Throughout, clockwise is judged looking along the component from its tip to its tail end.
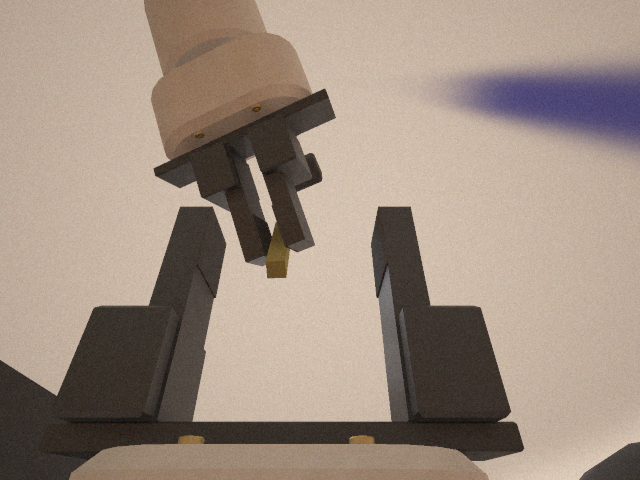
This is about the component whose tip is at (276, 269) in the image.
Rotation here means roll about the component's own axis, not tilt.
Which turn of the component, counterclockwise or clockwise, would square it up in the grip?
Counterclockwise
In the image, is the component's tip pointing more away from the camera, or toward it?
Toward
